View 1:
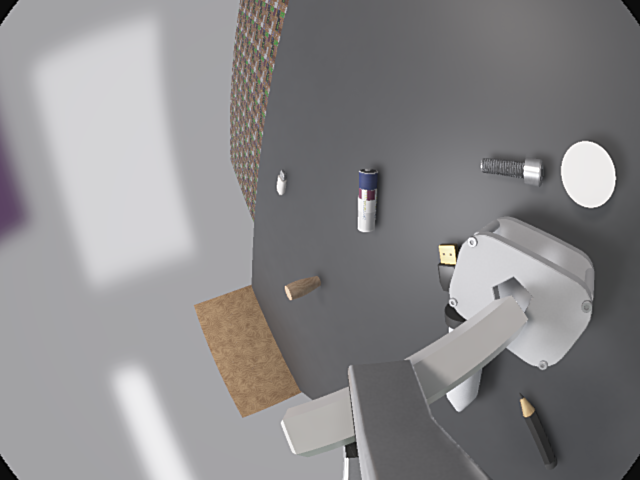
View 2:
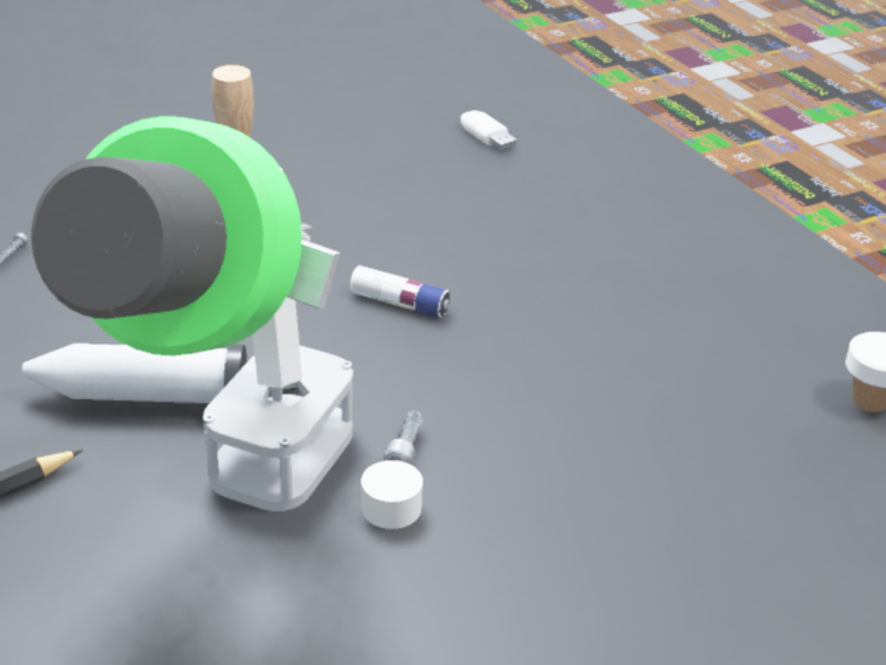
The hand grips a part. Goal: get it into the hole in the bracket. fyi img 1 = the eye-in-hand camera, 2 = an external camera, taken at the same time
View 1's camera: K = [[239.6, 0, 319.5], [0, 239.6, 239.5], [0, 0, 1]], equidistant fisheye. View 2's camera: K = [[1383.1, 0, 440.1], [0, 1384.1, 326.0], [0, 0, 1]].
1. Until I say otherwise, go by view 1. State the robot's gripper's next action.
Swing the part's back end 12 deg right and 13 deg towards the camera, pivoting on its leading end. Shift the part 4 mm left and 1 mm towards the camera. Then push it straight in.
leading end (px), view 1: (511, 314)
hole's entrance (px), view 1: (511, 299)
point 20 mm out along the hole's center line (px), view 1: (492, 324)
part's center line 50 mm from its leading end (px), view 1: (410, 386)
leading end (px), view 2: (279, 381)
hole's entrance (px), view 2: (286, 390)
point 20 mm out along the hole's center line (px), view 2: (285, 352)
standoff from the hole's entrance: 7 mm
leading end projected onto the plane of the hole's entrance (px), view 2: (279, 394)
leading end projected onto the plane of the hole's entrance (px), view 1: (516, 305)

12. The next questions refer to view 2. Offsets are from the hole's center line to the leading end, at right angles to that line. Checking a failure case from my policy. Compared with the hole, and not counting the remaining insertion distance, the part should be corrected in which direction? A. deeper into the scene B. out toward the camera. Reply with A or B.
A

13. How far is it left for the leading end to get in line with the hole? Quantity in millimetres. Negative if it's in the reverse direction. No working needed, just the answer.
-3

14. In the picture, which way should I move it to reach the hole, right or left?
right
